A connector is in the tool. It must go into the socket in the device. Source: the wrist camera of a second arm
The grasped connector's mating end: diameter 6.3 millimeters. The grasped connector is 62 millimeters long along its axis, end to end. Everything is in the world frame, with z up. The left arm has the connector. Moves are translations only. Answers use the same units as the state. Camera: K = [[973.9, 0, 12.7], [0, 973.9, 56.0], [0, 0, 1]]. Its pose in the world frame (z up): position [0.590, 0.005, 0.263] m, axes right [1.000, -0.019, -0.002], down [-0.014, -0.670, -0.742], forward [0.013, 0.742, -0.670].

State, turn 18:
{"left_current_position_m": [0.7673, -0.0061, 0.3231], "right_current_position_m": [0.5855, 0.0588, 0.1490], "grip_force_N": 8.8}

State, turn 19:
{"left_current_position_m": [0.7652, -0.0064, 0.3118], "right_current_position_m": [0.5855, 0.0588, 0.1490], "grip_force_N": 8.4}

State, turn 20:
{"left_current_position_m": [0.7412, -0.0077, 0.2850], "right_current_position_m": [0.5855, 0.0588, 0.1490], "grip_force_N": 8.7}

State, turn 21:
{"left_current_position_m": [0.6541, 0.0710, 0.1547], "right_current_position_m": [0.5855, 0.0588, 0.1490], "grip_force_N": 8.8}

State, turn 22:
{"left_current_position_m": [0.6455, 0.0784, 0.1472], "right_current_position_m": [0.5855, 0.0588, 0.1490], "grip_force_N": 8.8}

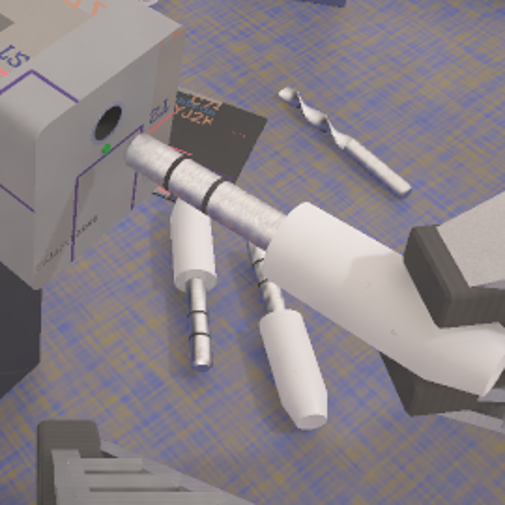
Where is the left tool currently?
[0.6455, 0.0784, 0.1472]
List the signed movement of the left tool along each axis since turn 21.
[-0.0086, 0.0074, -0.0075]
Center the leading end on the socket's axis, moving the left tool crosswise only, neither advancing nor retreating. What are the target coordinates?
[0.6455, 0.0784, 0.1490]
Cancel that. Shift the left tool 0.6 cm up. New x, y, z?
[0.6455, 0.0784, 0.1532]
